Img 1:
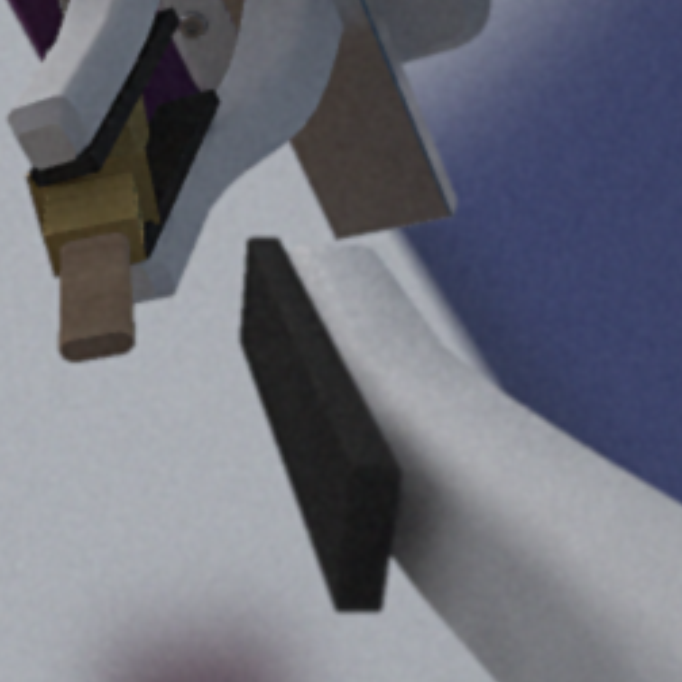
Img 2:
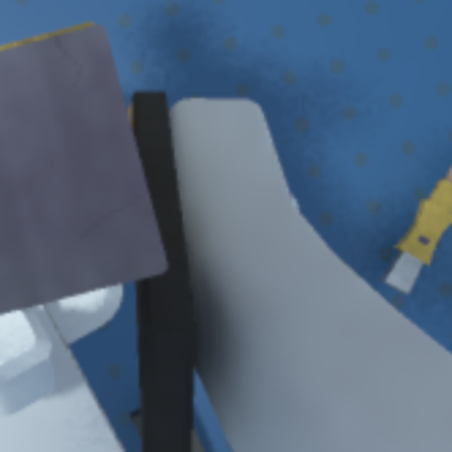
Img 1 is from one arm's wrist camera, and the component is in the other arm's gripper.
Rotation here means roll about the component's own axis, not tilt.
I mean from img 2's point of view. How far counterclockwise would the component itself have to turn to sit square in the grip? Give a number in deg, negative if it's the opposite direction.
-15
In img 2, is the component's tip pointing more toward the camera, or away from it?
Away
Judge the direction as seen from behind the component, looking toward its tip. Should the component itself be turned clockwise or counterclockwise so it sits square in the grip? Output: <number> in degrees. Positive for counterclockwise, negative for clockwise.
-15
